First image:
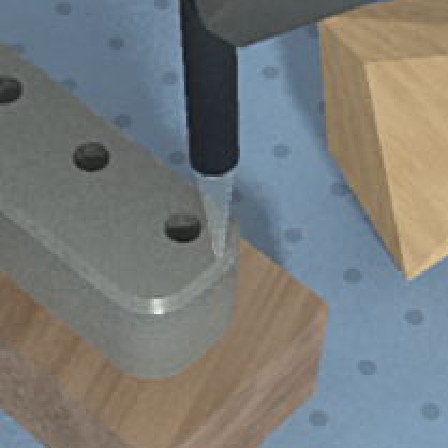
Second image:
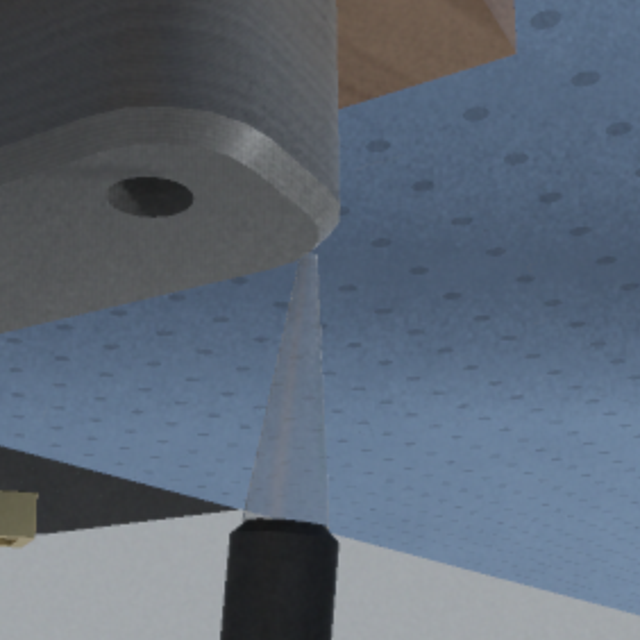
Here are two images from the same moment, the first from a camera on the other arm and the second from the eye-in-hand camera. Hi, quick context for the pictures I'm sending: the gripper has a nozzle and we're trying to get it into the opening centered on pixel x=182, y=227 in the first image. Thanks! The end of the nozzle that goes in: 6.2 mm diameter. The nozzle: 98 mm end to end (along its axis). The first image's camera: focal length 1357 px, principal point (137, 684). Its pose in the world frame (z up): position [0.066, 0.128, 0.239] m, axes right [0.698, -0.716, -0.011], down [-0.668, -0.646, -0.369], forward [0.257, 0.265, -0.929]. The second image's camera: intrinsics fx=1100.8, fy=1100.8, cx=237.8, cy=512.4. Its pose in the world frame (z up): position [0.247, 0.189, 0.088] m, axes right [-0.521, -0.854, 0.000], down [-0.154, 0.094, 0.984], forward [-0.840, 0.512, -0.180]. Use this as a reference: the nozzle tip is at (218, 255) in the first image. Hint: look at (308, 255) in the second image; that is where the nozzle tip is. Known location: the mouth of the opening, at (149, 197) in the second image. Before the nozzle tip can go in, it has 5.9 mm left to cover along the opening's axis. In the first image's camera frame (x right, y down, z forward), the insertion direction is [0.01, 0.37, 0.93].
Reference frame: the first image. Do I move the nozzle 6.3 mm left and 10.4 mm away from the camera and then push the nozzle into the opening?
Not yet. Swing the nozzle's tail end 5° right and 4° towards the camera, pivoting on its tip. Then make that move, and slide it straight in.
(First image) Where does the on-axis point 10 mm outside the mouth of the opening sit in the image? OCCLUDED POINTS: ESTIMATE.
(184, 186)
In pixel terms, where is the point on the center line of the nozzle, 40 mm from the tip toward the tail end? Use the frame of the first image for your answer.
(209, 48)
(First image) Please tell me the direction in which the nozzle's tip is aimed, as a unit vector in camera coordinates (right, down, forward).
[0.09, 0.44, 0.90]
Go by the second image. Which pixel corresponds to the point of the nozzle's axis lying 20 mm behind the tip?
(285, 528)
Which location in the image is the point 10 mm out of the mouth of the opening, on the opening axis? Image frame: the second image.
(147, 323)
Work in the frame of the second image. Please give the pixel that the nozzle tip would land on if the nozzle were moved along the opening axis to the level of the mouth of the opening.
(308, 180)
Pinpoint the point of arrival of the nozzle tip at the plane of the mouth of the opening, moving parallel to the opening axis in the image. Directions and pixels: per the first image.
(217, 278)
